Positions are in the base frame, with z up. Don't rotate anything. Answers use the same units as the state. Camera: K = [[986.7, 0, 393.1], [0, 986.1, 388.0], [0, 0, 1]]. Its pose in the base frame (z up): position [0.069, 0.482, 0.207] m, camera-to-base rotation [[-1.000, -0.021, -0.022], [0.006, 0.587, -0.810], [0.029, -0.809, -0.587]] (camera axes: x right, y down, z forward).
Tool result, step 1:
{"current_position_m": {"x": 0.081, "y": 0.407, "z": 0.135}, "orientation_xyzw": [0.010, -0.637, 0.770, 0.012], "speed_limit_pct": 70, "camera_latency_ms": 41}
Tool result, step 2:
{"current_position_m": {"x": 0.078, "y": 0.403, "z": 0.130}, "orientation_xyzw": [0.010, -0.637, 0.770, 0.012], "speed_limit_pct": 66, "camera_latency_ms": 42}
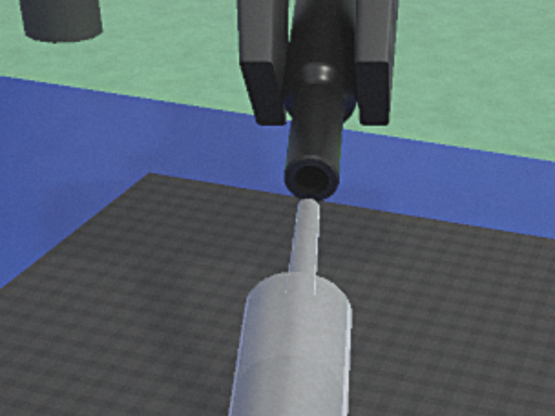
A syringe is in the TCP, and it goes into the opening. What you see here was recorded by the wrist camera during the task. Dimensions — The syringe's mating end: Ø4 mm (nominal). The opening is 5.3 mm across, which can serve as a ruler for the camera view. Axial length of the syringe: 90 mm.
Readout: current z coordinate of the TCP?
0.130

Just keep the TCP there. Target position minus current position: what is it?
{"x": 0.000, "y": 0.000, "z": 0.000}

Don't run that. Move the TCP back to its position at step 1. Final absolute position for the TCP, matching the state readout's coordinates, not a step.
{"x": 0.081, "y": 0.407, "z": 0.135}

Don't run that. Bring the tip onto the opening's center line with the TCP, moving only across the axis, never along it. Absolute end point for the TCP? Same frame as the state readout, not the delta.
{"x": 0.078, "y": 0.403, "z": 0.130}
